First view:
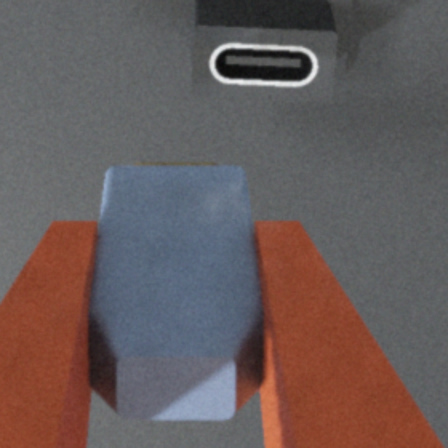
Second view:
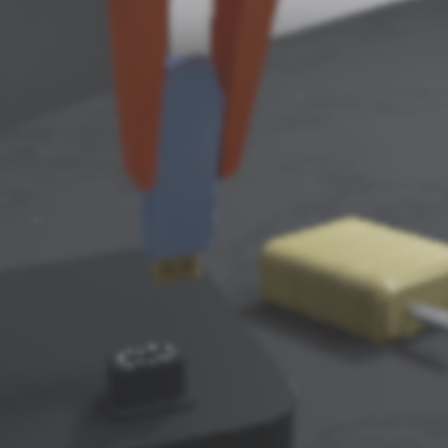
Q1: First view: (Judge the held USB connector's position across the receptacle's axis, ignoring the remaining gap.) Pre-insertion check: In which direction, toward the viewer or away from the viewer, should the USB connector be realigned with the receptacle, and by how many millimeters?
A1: Toward the viewer, 5.3 mm
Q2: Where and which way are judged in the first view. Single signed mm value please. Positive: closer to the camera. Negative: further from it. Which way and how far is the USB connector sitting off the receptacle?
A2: -5.3
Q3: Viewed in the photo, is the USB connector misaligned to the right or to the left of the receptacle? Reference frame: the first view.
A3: Left
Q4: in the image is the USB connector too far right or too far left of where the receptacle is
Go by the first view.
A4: too far left
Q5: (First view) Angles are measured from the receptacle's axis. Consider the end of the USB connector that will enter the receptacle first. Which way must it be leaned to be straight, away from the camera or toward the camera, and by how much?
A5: Toward the camera, 8°
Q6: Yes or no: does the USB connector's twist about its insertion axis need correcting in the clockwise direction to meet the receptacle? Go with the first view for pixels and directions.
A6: Yes
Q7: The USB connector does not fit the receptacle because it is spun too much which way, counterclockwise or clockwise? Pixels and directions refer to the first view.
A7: counterclockwise
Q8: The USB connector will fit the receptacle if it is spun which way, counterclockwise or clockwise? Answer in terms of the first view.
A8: clockwise
